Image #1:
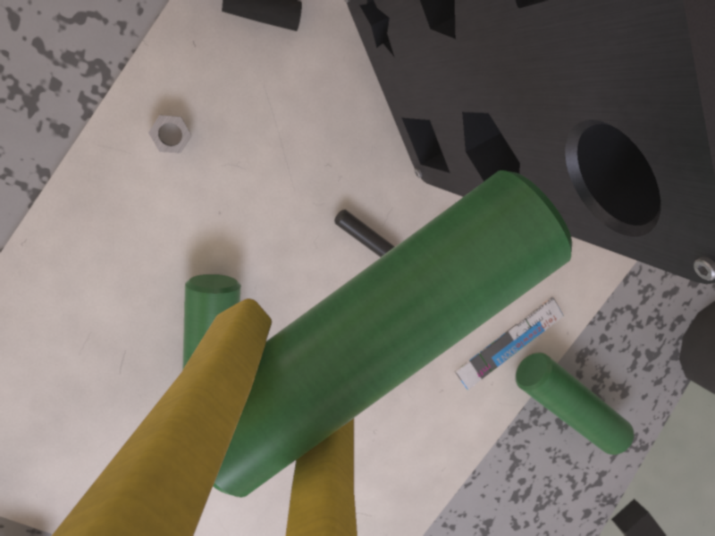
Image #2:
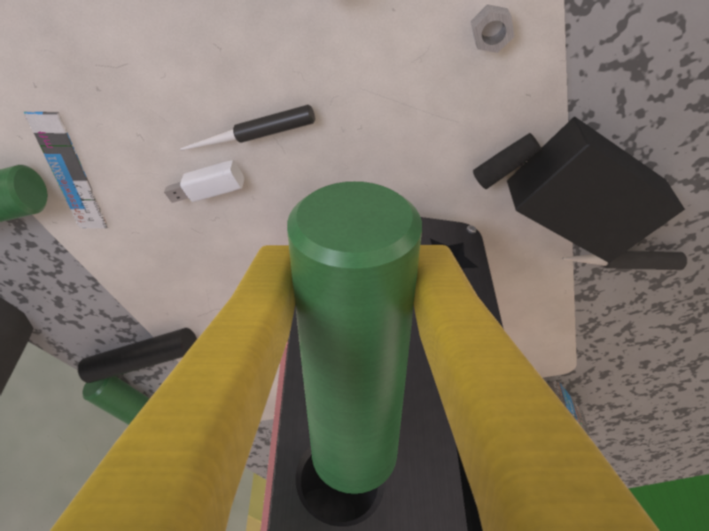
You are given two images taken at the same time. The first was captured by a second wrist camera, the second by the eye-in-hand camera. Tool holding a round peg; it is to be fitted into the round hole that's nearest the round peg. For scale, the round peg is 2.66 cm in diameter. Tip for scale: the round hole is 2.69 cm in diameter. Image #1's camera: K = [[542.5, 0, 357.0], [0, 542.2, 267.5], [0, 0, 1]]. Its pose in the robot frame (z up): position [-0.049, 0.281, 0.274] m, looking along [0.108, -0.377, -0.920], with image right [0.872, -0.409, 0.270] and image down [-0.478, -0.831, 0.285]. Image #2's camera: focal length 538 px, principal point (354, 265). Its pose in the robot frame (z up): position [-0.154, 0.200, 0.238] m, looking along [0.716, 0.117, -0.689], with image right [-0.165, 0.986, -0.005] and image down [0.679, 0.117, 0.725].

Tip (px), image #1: (538, 212)
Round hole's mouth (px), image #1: (608, 179)
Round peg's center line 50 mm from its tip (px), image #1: (366, 337)
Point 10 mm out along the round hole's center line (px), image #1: (574, 199)
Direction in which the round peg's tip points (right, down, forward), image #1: [0.81, -0.59, -0.01]
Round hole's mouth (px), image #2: (340, 478)
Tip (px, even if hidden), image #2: (354, 454)
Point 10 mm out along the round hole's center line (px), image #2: (345, 466)
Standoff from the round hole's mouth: 19.5 mm
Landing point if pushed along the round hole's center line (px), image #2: (345, 478)
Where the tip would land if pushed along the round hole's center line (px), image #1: (606, 174)
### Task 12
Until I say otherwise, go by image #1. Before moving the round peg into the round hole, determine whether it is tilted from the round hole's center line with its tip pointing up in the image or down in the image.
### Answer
Up
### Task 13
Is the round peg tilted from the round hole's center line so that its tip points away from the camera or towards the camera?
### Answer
Towards
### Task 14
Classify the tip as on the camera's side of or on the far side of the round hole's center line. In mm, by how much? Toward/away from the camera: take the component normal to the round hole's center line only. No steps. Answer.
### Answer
Camera's side, 0.6 mm
